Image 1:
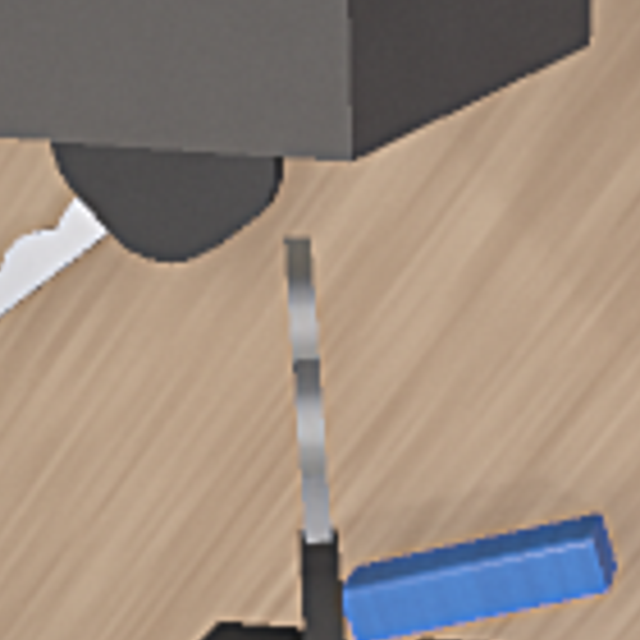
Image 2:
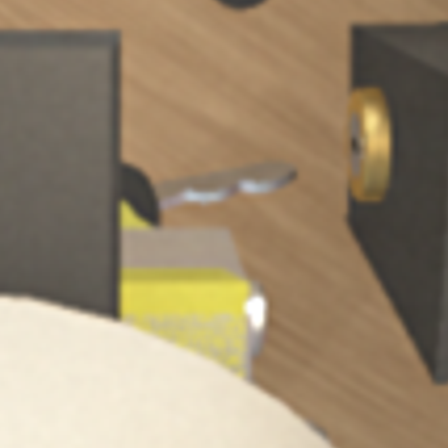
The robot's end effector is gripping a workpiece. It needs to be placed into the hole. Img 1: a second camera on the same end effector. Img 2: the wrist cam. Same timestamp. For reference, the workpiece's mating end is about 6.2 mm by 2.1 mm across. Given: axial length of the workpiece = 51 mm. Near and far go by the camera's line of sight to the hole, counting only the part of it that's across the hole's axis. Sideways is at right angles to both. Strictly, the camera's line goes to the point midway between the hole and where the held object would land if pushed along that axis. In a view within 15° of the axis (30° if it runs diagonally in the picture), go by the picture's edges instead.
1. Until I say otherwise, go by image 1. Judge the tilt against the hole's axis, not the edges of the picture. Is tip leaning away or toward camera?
away
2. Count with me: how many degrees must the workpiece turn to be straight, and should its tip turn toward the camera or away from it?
14 degrees, toward the camera.
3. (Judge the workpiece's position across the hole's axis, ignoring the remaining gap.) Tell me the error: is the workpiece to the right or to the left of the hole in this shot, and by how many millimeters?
To the right, 4.4 millimeters
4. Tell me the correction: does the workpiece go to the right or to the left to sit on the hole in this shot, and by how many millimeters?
To the left, 4.4 millimeters
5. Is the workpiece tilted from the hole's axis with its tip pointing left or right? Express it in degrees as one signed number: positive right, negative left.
-1
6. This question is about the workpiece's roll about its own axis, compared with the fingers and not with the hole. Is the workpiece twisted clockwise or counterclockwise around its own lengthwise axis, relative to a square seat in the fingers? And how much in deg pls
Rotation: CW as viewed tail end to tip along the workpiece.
Can't tell exactly from this view: somewhere between 37 deg clockwise and 9 deg clockwise. A closer look or another angle would help.
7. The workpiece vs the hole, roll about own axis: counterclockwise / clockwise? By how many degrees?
Hard to tell from this view: somewhere between 33 deg clockwise and 5 deg clockwise. I'd look again from closer, or from another side.
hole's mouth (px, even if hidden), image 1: [235, 103]
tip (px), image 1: [297, 237]
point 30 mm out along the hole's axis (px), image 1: [252, 442]
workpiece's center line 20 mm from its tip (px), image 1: [313, 468]
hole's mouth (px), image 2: [355, 145]
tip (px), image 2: [294, 171]
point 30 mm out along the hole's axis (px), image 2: [189, 148]
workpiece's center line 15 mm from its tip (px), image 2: [215, 186]
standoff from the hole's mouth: 11.0 mm
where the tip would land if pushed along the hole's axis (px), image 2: [354, 169]
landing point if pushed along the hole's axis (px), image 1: [292, 107]
